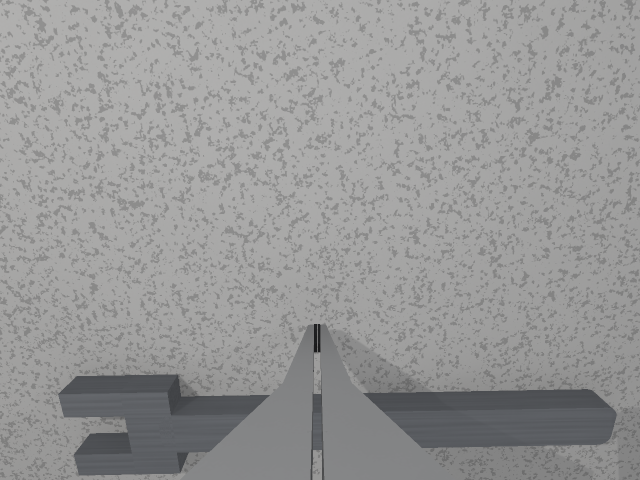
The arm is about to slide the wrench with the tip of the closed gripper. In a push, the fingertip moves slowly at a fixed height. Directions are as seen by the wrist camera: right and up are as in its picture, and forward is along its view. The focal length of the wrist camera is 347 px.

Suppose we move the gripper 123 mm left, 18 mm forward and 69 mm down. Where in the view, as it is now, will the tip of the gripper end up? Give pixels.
(69, 458)

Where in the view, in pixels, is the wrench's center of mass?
(316, 421)

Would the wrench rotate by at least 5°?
Yes.

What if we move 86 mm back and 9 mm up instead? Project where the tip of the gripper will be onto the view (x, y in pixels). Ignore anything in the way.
(313, 395)

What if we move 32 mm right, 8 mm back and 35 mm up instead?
(391, 250)

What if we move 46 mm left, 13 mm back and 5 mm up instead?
(204, 324)
